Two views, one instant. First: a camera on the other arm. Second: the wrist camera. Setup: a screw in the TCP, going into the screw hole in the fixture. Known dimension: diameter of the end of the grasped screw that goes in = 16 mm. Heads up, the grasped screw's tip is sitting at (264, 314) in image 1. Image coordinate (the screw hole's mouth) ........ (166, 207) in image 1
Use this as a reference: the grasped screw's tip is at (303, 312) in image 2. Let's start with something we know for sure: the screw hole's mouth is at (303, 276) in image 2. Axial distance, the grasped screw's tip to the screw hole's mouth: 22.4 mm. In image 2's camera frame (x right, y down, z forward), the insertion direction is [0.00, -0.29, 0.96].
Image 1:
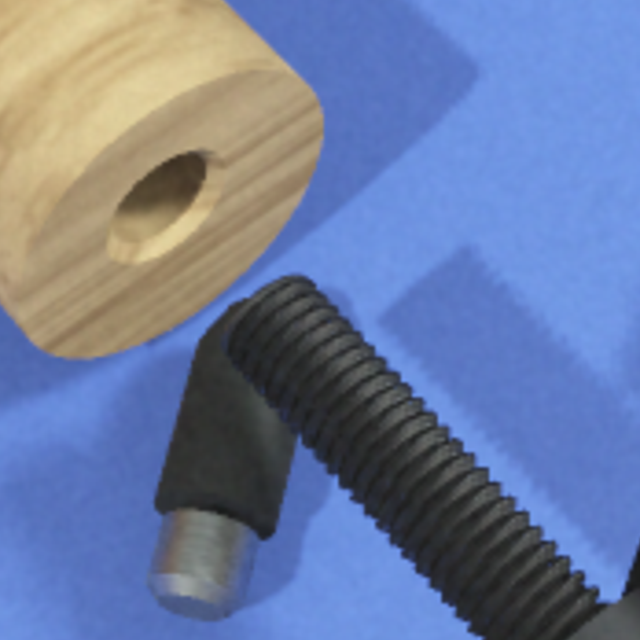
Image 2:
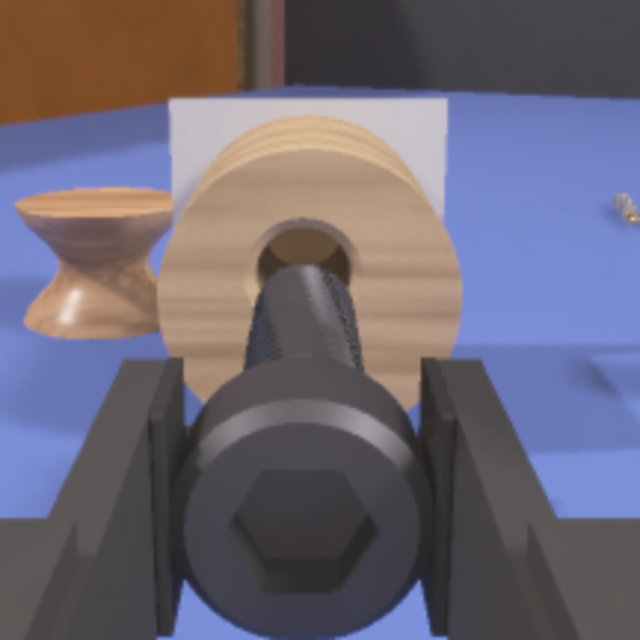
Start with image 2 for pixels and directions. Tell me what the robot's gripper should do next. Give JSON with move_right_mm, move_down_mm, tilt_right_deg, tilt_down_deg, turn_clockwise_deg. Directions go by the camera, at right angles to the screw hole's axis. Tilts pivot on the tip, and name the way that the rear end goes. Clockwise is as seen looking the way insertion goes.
{"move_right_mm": 0.0, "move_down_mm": -0.1, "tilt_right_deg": 0, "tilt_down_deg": 0, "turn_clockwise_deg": 0}
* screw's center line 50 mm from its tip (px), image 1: (510, 584)
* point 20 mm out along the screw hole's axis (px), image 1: (253, 302)
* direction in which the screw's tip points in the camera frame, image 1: [-0.62, -0.68, 0.38]
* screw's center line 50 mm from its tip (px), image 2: (302, 428)
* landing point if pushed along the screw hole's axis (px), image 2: (303, 277)
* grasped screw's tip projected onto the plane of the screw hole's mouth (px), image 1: (167, 207)
